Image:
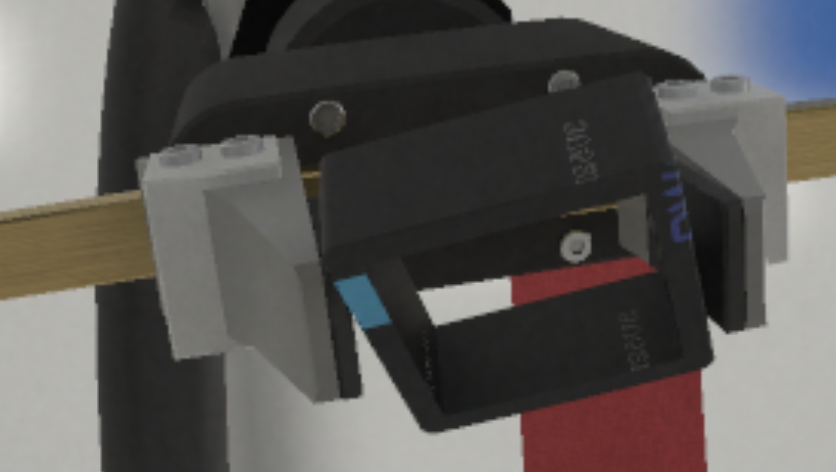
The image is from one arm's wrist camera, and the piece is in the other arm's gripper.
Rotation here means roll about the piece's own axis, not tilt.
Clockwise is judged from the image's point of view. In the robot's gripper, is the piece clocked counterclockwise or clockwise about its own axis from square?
counterclockwise
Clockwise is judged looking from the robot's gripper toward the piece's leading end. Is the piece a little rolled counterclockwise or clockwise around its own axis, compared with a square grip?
clockwise
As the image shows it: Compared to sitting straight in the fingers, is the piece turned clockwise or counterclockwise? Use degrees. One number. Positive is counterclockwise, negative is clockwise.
17
